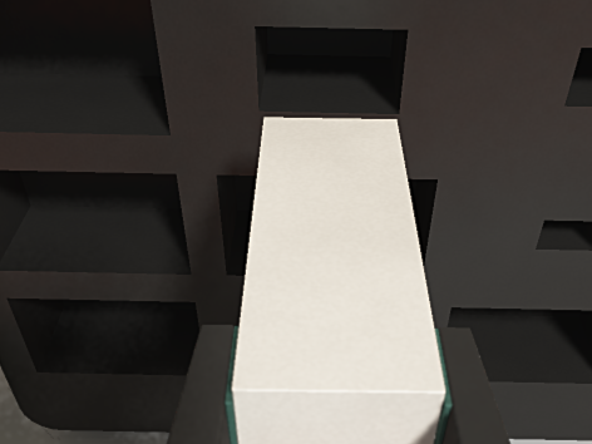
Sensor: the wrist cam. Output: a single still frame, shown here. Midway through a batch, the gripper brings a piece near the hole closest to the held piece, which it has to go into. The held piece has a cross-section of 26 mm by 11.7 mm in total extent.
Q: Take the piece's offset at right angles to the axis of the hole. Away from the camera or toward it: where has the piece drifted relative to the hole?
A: Away from it
